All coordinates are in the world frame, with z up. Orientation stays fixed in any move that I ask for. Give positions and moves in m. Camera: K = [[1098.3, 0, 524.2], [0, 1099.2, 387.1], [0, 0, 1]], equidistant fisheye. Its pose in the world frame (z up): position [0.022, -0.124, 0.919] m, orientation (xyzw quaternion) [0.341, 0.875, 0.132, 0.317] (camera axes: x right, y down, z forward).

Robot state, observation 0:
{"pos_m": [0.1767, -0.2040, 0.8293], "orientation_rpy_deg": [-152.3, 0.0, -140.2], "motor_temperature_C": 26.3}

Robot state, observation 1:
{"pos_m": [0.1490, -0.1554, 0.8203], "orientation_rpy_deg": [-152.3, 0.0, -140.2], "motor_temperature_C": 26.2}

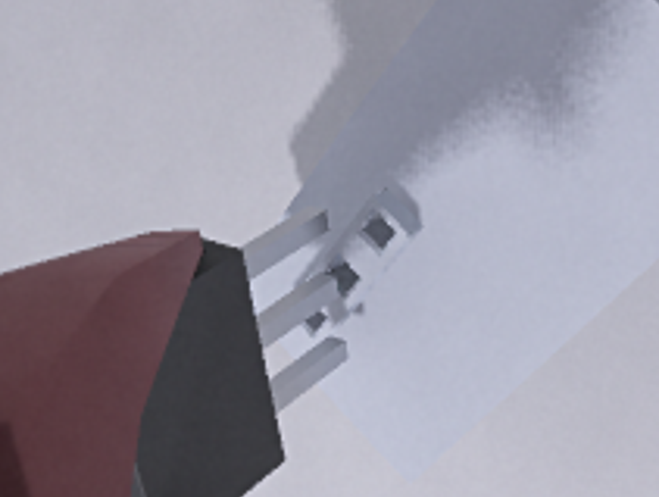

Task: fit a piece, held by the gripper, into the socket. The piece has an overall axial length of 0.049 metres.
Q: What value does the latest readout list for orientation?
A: [-152.3, 0.0, -140.2]
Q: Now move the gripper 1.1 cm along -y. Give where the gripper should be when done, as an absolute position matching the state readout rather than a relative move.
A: [0.1490, -0.1664, 0.8203]
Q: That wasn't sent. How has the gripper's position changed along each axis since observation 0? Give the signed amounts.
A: [-0.0277, 0.0486, -0.0090]
